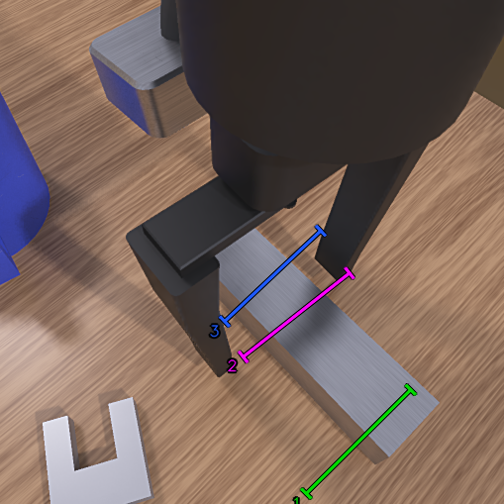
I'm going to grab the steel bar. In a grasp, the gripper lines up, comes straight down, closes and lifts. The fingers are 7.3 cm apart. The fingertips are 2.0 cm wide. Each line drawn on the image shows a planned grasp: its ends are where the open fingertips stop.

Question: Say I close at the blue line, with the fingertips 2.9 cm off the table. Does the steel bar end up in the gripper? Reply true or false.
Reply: false
